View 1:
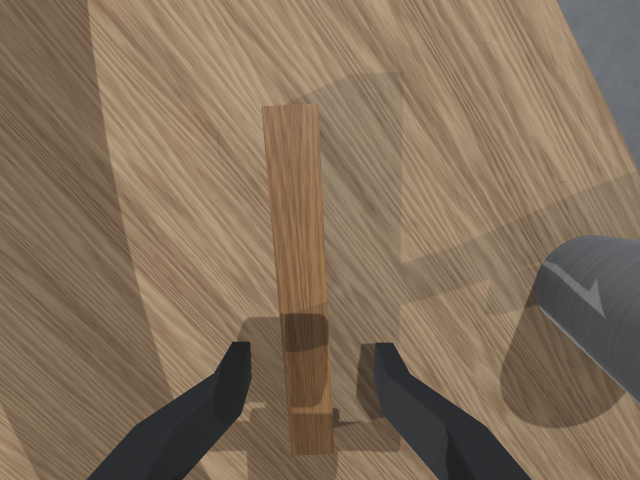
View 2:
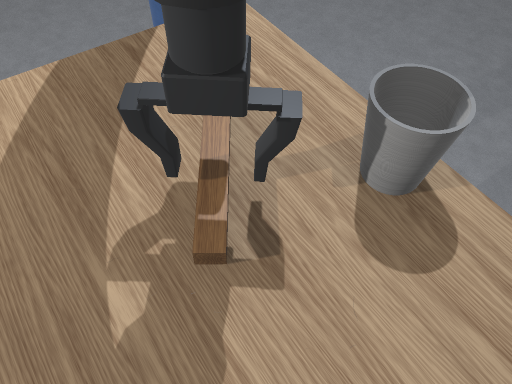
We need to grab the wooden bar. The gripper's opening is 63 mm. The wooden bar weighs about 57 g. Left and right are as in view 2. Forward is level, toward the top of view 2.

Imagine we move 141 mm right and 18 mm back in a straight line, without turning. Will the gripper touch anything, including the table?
Yes
